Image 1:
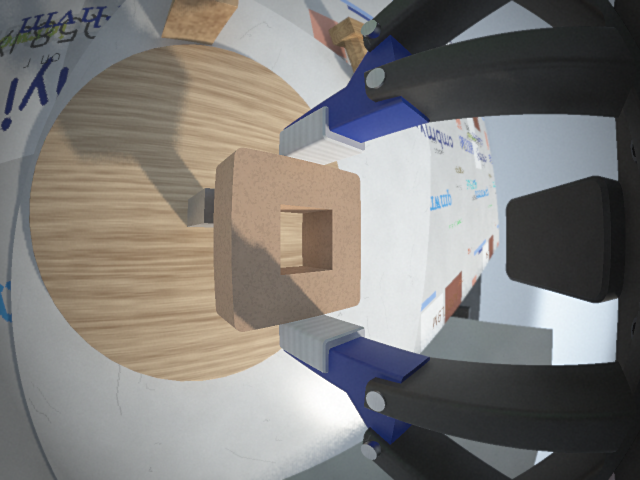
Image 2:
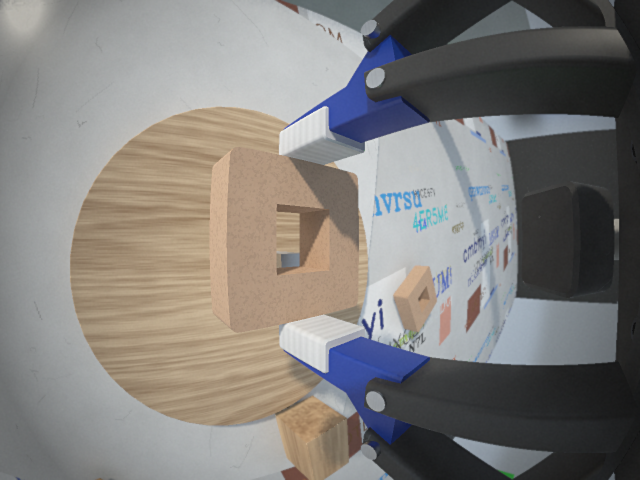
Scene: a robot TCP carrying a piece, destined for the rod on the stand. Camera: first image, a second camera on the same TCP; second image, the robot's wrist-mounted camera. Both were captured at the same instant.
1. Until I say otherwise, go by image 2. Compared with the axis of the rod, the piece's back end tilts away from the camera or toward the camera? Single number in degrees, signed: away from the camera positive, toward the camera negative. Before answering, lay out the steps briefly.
Leading end at (276, 239)
10 mm back along its center line: (293, 239)
If it were straight, that would be at (293, 239)
The difference has a component of 0.7 px away from the camera
At about 2.82 px/mm, that's 0.7 / 2.82 = 0.2 mm
Its back end leans asin(0.2 / 10) = 1° that way, so its leading end points toward the camera
So: 1
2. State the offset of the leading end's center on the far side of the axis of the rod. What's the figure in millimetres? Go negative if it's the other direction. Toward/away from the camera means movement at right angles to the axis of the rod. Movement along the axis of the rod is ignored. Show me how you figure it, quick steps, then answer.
Image 2: leading end at (276, 239), rod at (293, 268)
Image 1: leading end at (279, 239), rod at (220, 206)
Let g be the gap along the axis, d the offset away from image 2's camera, and s the offset downward in image 2
s ≈ -9.8 mm
In image 2 it looks -7.1 mm out along the axis: 0.55 g + 0.83 d + 0.07 s = -7.1
In image 1 it looks 14.9 mm out along the axis: 0.35 g - 0.83 d + 0.44 s = 14.9
Solving: g = 14.2 mm, d = -17.2 mm
So: -17.2
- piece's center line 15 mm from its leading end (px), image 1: (307, 239)
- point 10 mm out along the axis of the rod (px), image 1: (231, 202)
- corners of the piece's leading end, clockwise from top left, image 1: (216, 162), (330, 181), (330, 297), (216, 316)
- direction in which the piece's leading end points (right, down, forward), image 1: [-0.65, 0.00, 0.76]
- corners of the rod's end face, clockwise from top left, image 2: (281, 253), (305, 253), (305, 281), (281, 284)
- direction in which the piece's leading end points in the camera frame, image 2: [-0.65, 0.00, 0.76]
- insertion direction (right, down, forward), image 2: [-0.63, 0.00, 0.78]
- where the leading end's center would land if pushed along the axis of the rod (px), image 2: (258, 239)
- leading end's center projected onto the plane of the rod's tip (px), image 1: (259, 239)
